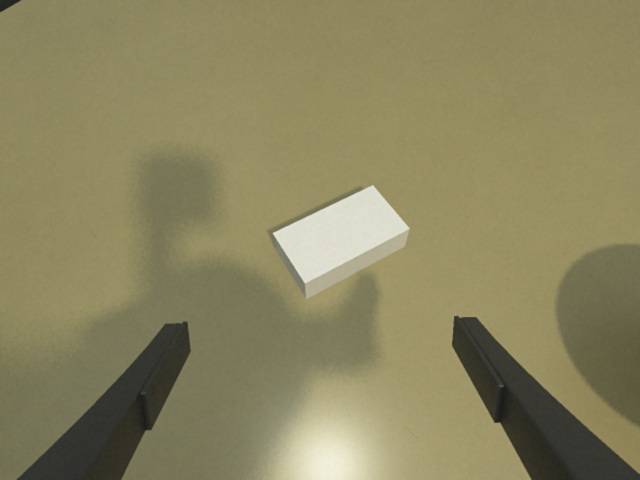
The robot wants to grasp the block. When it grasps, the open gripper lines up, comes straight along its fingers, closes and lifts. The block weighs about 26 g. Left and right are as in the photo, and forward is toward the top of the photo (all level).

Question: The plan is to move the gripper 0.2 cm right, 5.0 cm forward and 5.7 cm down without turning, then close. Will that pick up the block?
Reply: No.

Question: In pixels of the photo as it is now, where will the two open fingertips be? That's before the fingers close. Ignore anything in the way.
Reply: [242, 277] and [411, 274]

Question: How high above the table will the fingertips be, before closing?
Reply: 1.0 cm

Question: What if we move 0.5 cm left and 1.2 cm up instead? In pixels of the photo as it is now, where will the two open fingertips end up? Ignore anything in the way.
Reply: [160, 320] and [444, 314]

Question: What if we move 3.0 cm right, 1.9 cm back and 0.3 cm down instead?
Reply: [290, 403] and [569, 397]

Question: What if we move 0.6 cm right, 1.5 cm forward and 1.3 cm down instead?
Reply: [224, 308] and [454, 303]

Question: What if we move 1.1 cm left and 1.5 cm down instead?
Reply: [166, 353] and [407, 348]
